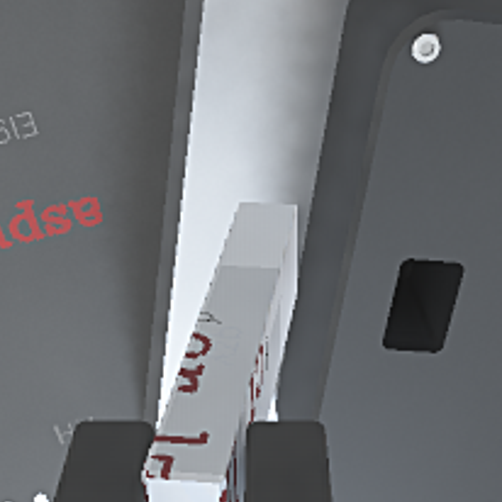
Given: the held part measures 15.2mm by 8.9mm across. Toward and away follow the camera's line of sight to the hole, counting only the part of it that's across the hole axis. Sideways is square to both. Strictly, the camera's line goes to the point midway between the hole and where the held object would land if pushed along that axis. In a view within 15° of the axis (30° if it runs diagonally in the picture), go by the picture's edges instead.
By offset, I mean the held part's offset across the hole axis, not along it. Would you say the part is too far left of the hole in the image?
Yes

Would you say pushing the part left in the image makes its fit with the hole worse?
Yes

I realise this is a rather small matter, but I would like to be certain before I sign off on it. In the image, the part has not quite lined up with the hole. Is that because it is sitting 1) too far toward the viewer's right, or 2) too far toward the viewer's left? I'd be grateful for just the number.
2

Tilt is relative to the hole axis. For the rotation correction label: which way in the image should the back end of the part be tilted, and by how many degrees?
Right, 13°

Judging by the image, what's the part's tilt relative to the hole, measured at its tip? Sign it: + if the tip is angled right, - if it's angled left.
13°

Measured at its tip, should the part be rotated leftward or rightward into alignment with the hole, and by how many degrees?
Leftward, 13°

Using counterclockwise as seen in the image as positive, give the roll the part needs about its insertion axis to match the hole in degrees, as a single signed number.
-9

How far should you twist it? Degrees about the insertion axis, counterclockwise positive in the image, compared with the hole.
-9

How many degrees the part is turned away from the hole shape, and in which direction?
9° counterclockwise

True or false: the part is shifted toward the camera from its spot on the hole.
True

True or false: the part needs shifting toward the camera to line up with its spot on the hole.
False
